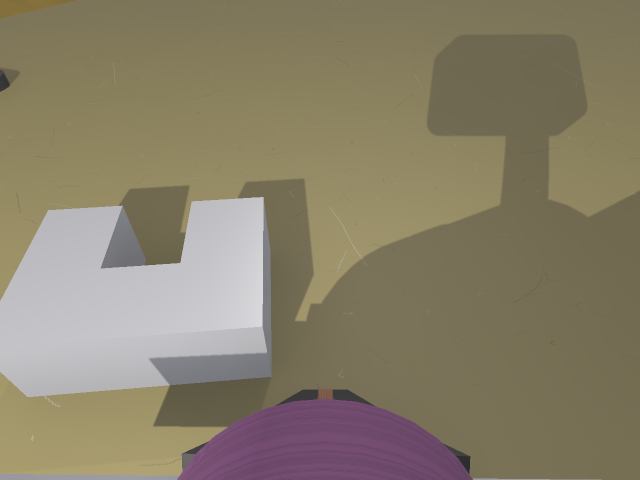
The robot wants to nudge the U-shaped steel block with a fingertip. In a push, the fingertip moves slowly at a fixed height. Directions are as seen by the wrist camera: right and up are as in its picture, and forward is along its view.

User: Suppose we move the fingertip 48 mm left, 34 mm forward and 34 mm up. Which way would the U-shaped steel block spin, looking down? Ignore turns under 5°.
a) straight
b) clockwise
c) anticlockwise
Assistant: c
